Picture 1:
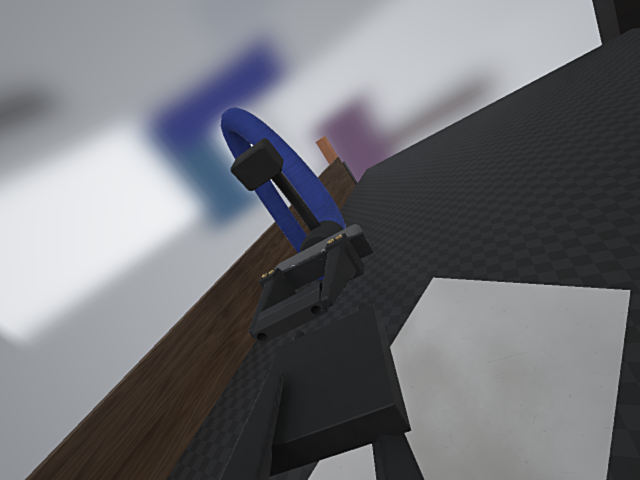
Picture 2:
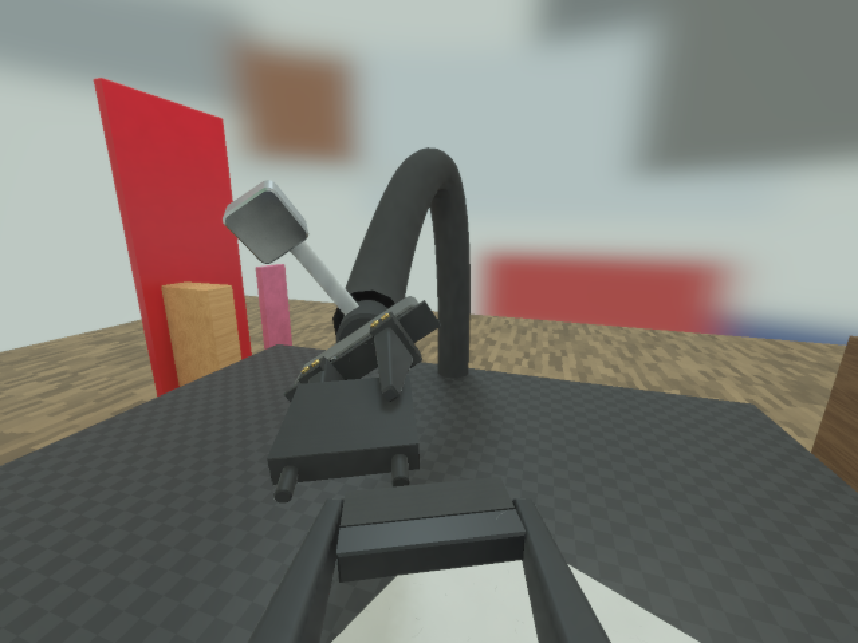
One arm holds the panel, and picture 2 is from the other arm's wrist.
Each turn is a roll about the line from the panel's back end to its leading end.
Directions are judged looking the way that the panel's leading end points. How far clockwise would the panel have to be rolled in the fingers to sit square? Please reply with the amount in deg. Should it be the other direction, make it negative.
+30
